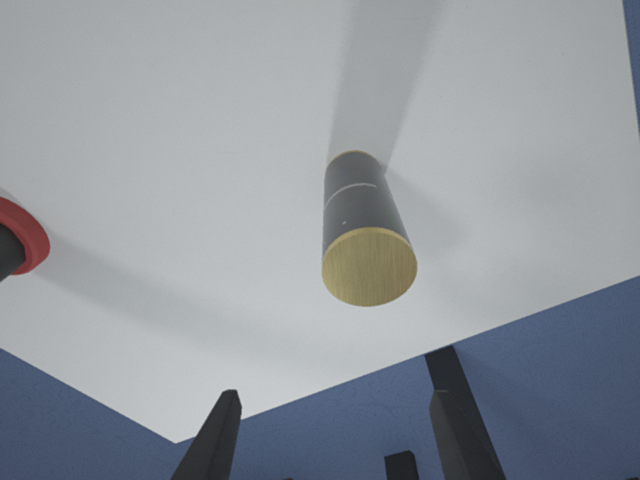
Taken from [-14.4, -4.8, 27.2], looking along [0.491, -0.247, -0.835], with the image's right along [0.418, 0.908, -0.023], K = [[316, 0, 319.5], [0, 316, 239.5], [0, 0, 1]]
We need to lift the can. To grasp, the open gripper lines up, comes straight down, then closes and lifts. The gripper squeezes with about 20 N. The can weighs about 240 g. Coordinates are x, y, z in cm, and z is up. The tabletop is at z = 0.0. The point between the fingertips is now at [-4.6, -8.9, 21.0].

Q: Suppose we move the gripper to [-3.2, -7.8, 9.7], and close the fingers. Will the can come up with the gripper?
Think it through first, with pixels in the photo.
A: Open fingertips: [306, 240] and [407, 238]
Their height above the table: 9.7 cm
Way in: clear.
The fingers overlap it by 3.7 cm from their tips.
Width at the pads: 5.3 cm
Once gripped, the pads press on it head-on.
Weight: about 240 g
Center of mass: [359, 214], 0.2 cm horizontally from the middle of where it's gripped
The pads can hold that.
Answer: Yes

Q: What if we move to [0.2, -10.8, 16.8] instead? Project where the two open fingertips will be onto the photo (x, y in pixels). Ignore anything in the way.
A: [276, 376] and [397, 376]
